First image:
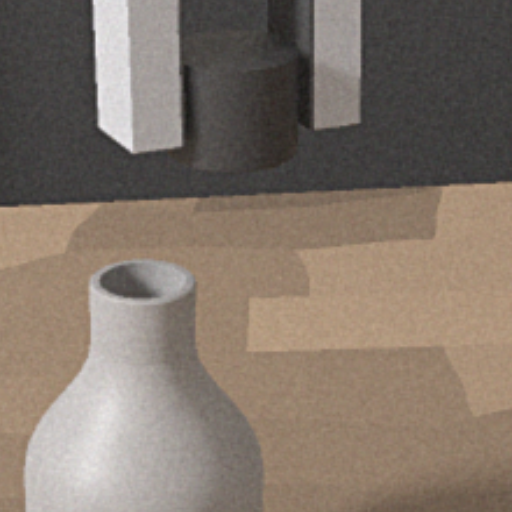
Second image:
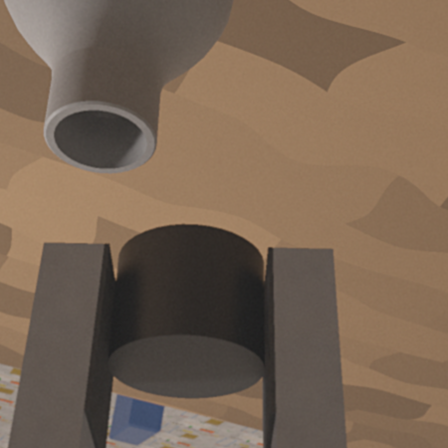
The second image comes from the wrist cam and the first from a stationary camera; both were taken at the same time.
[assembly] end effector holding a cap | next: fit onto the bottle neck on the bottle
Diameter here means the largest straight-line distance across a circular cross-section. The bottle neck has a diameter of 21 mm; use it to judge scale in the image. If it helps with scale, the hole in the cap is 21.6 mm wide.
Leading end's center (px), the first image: x=231, y=149
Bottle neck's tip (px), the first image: x=142, y=280
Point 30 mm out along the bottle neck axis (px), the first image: x=141, y=136
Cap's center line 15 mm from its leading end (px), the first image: x=232, y=75
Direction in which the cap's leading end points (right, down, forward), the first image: [0.01, 0.90, 0.44]
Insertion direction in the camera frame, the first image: [0.01, 0.90, 0.44]
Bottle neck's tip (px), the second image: x=100, y=140
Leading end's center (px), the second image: x=191, y=263
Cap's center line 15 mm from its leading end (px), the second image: x=187, y=341
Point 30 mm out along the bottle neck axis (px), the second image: x=84, y=280
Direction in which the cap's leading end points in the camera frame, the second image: [0.02, -0.87, 0.50]
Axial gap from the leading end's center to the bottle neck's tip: 25.4 mm
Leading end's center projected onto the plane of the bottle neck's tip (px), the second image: x=196, y=147
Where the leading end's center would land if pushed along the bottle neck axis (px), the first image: x=229, y=269
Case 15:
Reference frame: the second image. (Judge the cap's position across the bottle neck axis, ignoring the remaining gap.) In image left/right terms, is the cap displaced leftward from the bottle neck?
No
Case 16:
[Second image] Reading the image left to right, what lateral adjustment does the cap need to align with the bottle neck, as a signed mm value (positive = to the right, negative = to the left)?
-17.9 mm
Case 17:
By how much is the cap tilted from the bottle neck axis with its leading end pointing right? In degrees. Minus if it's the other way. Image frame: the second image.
0
